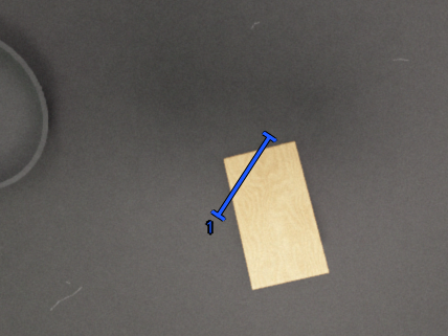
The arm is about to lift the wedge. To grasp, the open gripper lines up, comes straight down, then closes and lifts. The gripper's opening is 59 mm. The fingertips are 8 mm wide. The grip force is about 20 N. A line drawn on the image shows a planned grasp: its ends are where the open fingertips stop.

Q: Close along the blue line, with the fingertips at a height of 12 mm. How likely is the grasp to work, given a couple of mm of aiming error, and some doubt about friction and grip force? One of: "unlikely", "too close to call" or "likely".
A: unlikely
